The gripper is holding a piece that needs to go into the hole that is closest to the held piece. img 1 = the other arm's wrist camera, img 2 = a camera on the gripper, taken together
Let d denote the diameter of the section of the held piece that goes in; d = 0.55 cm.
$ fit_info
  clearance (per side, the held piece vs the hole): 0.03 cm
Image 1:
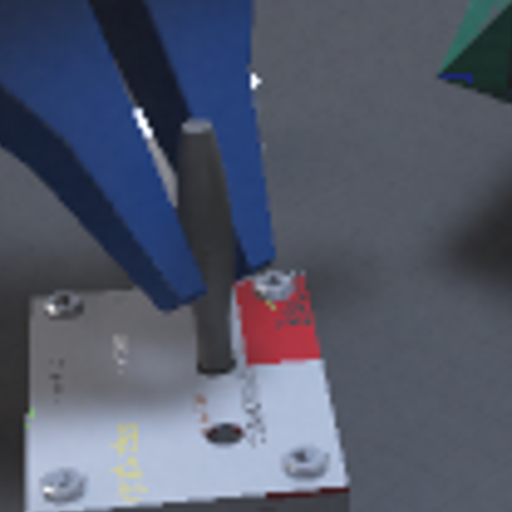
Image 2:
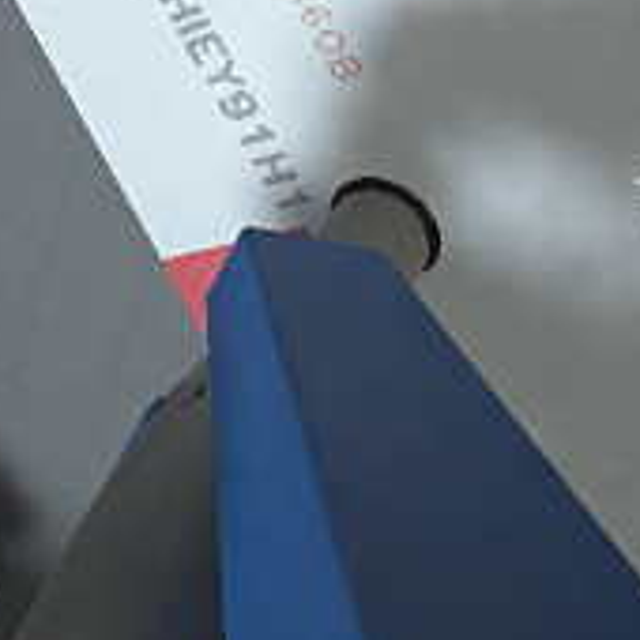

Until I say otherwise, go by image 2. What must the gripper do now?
It's lined up and straight, so guide it straight in.
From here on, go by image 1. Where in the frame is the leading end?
(216, 364)
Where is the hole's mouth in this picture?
(216, 365)
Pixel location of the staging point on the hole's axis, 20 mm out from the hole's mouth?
(206, 249)
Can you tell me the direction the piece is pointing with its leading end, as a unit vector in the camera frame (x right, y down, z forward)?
[0.06, 0.78, 0.62]
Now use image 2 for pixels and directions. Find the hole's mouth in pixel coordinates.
(383, 227)
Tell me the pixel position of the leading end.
(383, 229)
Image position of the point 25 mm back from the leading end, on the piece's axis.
(185, 561)
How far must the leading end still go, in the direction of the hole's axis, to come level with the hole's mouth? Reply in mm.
0.2 mm
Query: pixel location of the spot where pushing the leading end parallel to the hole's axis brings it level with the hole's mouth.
(383, 227)
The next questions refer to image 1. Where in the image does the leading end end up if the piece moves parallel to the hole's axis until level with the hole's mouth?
(216, 365)
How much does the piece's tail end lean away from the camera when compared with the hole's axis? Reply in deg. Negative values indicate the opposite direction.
0
